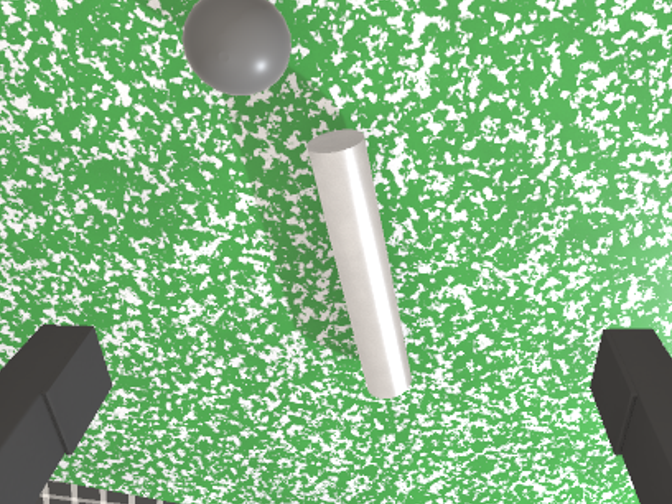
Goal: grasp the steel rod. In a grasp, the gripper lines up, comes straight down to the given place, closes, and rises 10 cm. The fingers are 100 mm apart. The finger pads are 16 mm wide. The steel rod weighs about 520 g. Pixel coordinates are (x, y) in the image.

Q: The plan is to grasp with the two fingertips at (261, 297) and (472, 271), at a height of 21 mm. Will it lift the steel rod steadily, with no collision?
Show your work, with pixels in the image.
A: Way in: clear.
The fingers overlap it by 4 mm from their tips.
They meet a corner or a slope.
That's too steep for friction to hold.
Answer: No.
